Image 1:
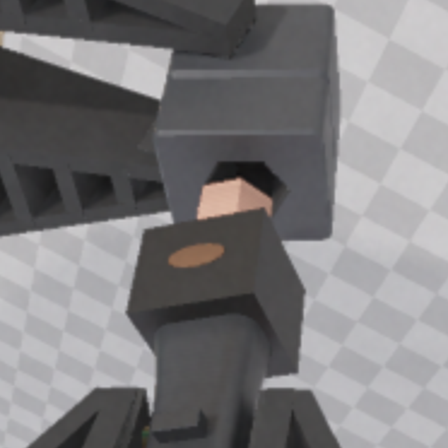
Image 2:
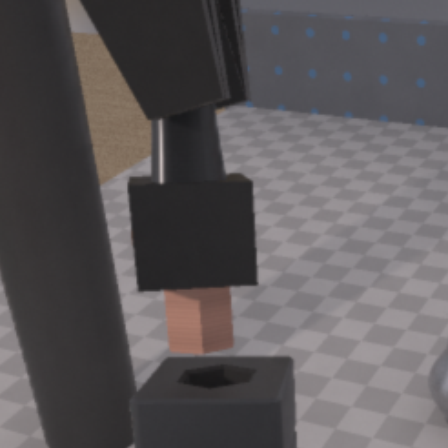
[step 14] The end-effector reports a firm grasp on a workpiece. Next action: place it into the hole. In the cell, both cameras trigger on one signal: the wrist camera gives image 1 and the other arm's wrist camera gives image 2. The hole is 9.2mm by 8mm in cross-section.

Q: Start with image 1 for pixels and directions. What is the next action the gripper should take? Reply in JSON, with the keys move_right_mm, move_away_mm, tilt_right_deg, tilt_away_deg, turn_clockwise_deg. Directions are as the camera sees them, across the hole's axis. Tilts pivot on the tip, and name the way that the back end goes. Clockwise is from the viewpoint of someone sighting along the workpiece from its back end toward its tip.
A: {"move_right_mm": 0.9, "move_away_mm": 1.4, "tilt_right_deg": 0, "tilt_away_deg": 0, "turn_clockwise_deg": 14}
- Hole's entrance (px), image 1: [245, 190]
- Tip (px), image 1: [235, 205]
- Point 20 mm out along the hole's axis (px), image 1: [225, 329]
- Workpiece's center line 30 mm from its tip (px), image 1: [200, 436]
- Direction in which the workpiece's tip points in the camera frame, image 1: [0.05, -0.78, 0.62]
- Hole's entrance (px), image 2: [217, 375]
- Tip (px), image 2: [201, 345]
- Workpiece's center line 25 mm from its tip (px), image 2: [183, 123]
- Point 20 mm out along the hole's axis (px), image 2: [205, 206]
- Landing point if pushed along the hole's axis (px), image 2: [203, 377]
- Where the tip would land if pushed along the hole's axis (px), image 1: [238, 180]
